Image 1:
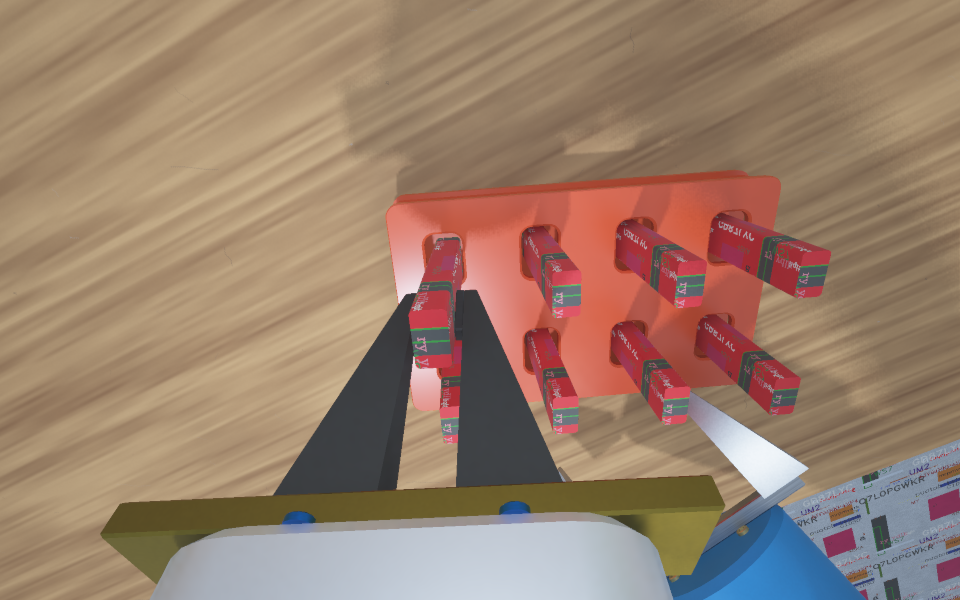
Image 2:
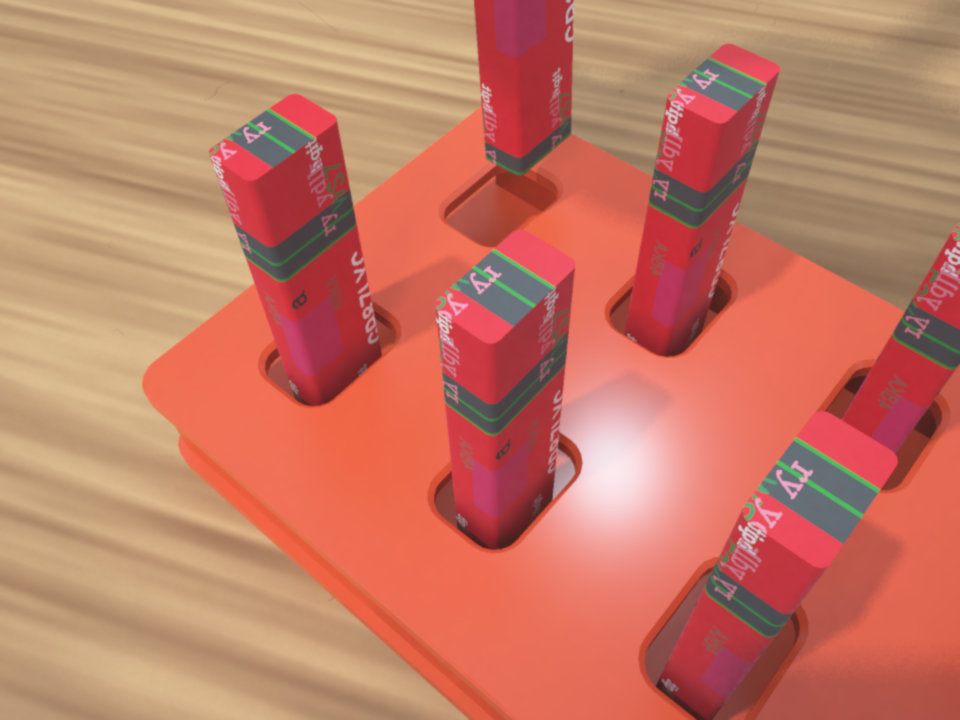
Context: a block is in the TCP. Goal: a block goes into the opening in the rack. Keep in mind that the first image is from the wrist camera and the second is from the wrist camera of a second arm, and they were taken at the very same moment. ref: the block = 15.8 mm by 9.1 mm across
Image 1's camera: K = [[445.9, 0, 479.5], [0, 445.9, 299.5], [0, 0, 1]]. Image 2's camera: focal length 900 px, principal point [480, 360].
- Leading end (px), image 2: [528, 144]
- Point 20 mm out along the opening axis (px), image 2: [501, 118]
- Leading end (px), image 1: [449, 257]
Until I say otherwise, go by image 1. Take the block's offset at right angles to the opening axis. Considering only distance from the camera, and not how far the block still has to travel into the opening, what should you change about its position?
Move it farther from the camera
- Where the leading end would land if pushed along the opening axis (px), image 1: [450, 249]
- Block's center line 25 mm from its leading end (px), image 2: [525, 24]
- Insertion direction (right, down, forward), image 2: [0.02, 0.58, 0.82]
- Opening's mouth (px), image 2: [501, 199]
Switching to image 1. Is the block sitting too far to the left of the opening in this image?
No
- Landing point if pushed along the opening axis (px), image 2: [527, 192]
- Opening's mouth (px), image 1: [444, 260]
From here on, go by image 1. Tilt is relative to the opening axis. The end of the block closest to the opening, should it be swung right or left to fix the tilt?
It should be swung left.
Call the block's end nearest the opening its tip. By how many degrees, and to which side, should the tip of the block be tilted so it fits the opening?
3.2° to the left
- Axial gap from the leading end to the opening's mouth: 12 mm
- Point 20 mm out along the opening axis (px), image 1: [443, 276]
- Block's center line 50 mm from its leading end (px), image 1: [437, 309]
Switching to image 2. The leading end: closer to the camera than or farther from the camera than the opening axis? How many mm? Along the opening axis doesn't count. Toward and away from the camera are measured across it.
Farther, 2 mm
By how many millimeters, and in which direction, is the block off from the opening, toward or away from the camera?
2 mm away from the camera
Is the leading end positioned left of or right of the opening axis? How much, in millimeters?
Right, 5 mm
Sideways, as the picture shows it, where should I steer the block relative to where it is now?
Further left
